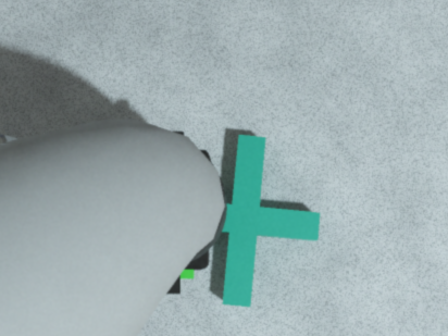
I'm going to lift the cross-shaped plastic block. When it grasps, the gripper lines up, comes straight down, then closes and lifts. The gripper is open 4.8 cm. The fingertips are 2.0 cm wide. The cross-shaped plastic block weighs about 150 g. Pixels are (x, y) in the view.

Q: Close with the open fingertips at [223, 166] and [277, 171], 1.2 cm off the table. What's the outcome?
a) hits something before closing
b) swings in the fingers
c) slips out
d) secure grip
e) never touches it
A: d
